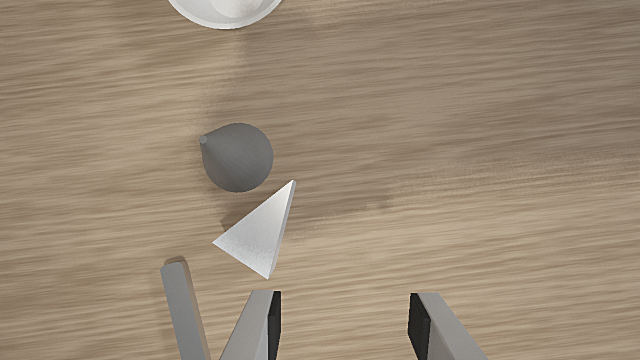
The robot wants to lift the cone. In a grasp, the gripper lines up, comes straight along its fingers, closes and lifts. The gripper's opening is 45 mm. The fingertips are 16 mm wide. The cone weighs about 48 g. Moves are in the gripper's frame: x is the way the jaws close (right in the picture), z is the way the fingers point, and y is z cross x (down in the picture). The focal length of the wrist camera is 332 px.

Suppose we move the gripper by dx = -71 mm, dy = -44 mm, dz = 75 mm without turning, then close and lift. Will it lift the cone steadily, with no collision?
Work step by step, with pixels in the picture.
Open fingertips: [166, 155] and [248, 156]
Their height above the table: 58 mm
Way in: clear.
The fingers overlap it by 13 mm from their tips.
Width at the pads: 11 mm
Once gripped, the pads press on it about 20° from head-on.
Weight: about 48 g
Center of mass: [231, 153]
The pads can hold that.
Answer: Yes.

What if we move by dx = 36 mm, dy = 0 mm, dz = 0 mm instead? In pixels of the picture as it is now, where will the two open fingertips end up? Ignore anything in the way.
[381, 312] and [508, 314]

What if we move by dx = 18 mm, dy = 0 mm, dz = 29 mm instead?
[329, 272] and [431, 273]
